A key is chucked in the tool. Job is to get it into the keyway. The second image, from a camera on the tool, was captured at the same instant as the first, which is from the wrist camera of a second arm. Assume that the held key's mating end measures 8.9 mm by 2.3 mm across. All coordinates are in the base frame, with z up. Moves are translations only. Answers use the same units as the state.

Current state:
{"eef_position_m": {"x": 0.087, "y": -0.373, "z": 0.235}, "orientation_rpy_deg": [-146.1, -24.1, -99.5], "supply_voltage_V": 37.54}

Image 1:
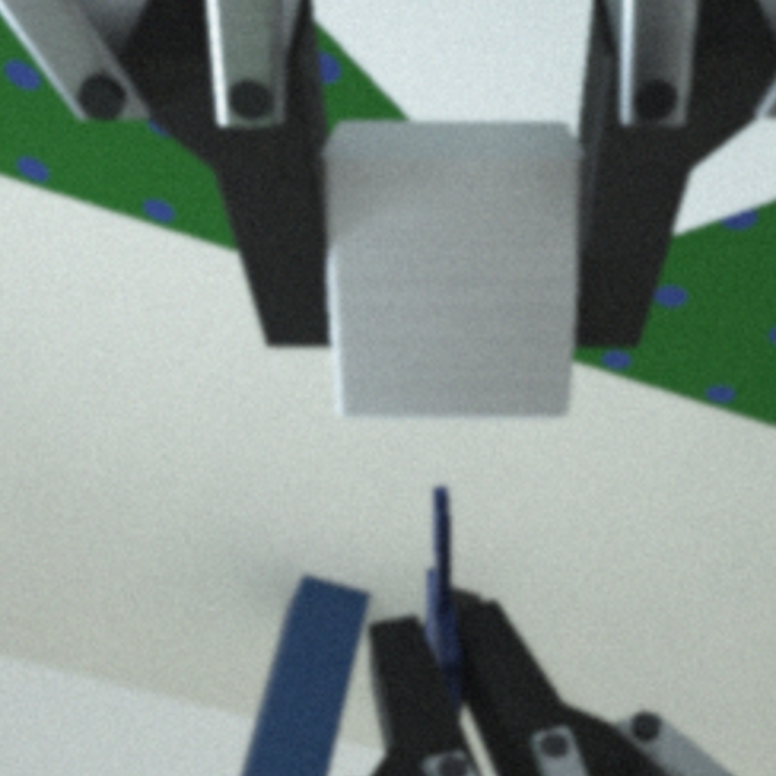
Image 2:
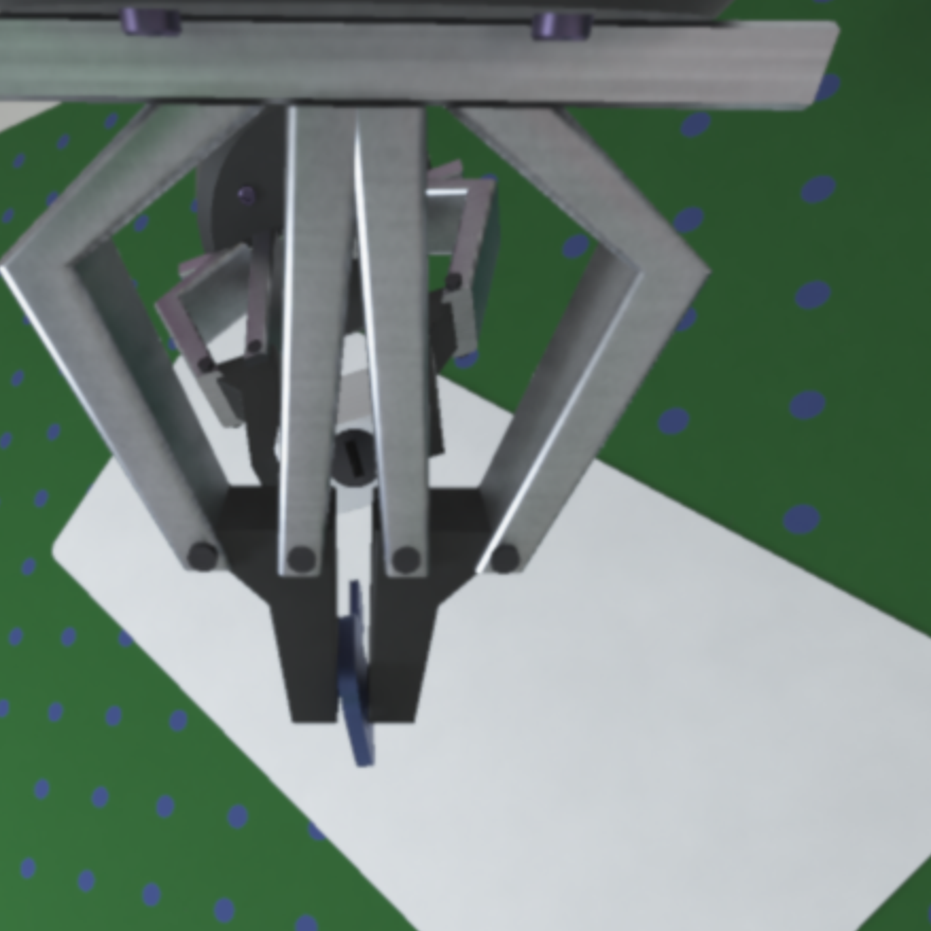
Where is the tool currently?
{"x": 0.087, "y": -0.373, "z": 0.235}
